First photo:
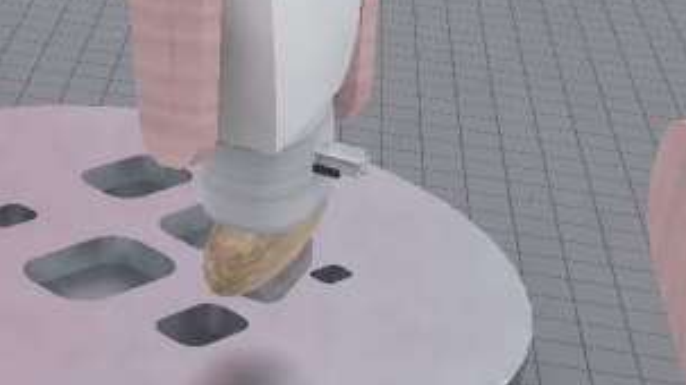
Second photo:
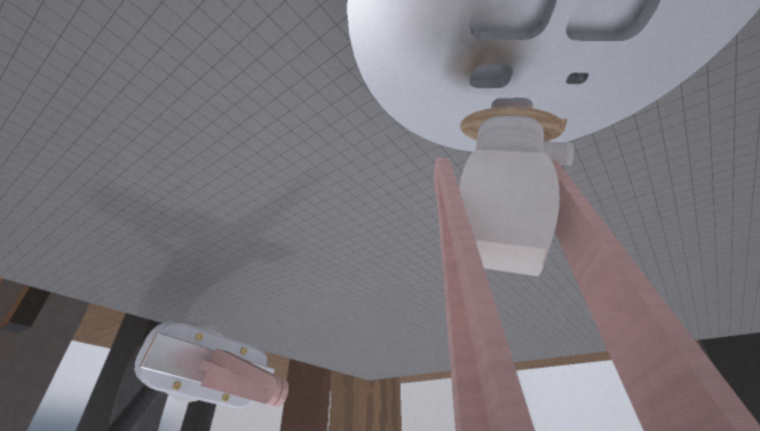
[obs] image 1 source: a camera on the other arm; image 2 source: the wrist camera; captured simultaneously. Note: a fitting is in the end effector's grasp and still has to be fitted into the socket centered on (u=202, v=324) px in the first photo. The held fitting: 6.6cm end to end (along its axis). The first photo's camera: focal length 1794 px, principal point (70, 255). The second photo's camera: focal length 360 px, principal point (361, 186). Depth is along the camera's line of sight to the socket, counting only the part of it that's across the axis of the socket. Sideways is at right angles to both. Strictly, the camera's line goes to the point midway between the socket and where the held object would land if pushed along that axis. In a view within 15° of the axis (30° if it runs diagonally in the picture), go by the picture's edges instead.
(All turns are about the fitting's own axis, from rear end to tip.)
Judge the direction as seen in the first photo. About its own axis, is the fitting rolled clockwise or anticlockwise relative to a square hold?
Anticlockwise
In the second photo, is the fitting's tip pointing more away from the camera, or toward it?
Away
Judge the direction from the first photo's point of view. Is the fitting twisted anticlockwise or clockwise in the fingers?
Anticlockwise
